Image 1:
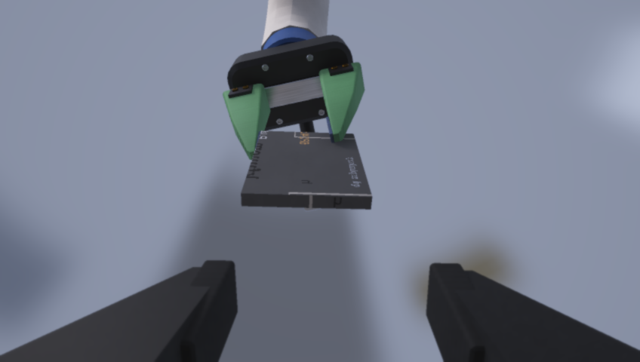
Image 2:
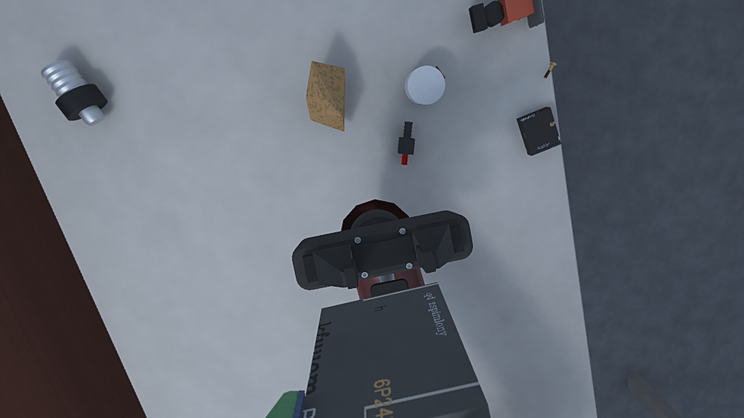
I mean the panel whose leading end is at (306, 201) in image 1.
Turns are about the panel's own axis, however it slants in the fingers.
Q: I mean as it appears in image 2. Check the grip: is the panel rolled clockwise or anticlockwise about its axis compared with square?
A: Anticlockwise

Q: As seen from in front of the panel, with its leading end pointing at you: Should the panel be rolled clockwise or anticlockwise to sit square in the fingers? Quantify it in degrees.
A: Anticlockwise, 14°

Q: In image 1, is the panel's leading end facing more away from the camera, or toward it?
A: Toward
